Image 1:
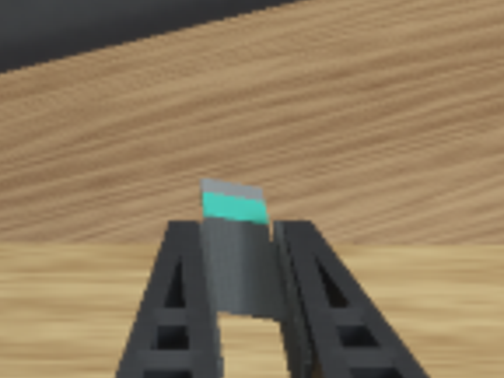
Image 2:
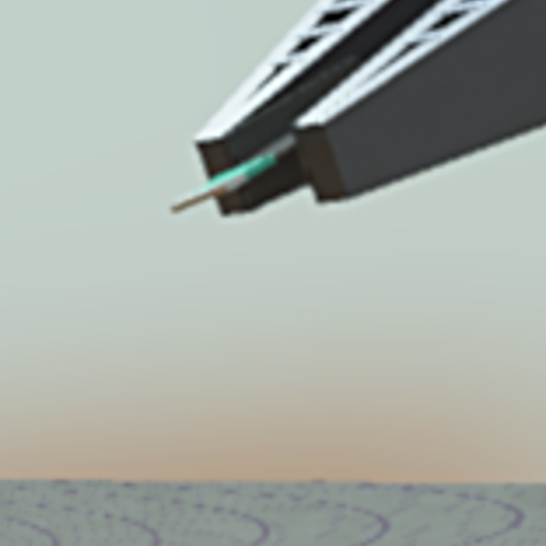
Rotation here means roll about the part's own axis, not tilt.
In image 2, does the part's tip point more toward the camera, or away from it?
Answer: Toward
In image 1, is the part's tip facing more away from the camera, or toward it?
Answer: Away
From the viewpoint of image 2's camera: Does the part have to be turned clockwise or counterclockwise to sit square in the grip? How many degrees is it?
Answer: 12° clockwise
